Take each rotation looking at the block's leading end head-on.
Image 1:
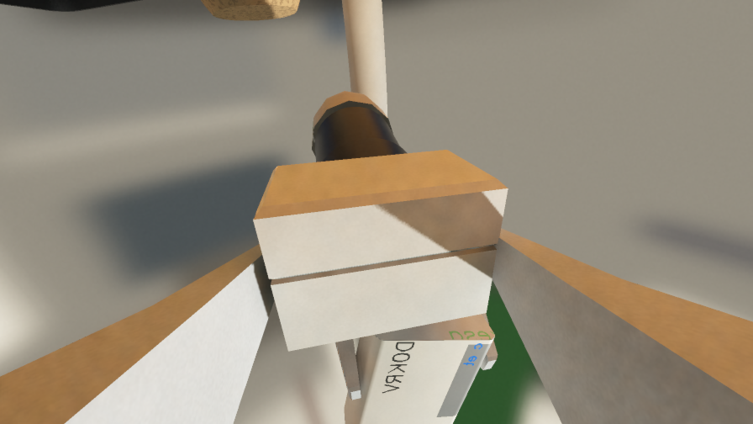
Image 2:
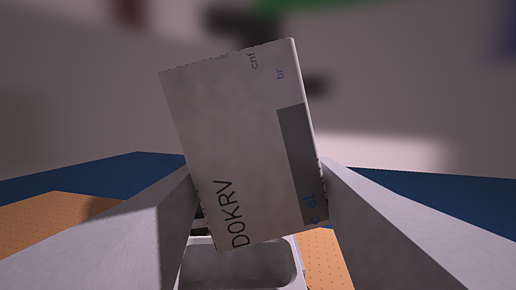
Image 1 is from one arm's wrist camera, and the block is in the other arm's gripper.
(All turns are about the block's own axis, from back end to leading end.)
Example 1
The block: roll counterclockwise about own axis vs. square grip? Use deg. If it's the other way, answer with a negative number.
-2
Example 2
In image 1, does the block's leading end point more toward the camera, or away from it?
toward
